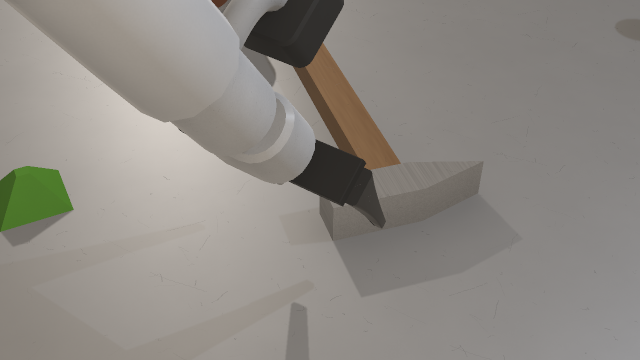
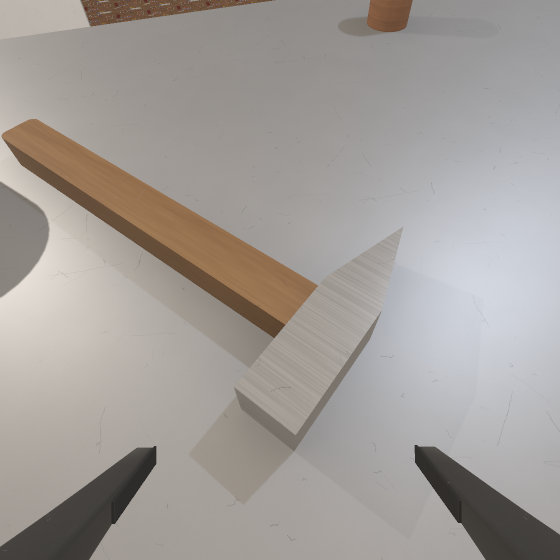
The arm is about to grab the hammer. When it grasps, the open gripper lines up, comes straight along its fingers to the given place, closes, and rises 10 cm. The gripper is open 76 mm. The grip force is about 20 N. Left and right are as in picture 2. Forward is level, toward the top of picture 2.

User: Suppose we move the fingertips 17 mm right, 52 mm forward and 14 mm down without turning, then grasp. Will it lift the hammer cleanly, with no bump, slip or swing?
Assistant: No.

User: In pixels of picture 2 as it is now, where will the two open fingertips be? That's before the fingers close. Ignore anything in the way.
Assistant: (231, 322) and (419, 320)

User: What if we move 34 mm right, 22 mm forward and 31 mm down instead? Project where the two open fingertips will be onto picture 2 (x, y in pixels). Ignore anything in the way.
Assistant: (275, 408) and (468, 407)

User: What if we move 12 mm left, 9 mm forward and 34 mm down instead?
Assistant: (153, 446) and (352, 445)

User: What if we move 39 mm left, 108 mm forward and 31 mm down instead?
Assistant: (138, 243) and (282, 242)

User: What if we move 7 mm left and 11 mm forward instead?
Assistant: (141, 415) and (384, 414)
